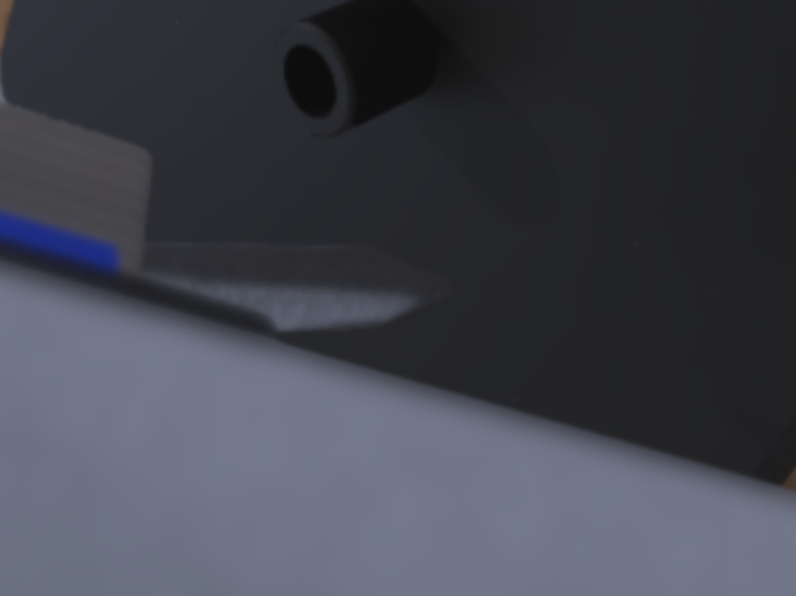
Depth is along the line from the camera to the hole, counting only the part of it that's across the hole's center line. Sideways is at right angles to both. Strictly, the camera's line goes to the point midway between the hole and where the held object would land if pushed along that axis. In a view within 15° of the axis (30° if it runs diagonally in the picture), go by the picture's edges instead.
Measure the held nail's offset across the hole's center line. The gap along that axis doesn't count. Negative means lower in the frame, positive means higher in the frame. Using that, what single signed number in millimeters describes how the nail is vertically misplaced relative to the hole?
-19.6 mm

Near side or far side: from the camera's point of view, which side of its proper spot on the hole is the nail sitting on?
Near side

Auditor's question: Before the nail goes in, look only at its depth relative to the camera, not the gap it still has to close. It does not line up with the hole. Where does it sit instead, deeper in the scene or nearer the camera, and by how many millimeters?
Nearer the camera, 8.0 mm

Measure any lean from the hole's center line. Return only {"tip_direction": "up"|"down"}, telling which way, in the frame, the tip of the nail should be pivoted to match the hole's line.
{"tip_direction": "up"}

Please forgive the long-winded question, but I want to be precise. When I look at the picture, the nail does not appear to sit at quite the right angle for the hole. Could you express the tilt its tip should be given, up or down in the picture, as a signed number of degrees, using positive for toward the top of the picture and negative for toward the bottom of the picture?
+23°

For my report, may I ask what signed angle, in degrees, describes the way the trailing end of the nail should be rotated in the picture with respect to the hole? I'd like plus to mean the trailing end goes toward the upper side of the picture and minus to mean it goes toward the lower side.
-23°
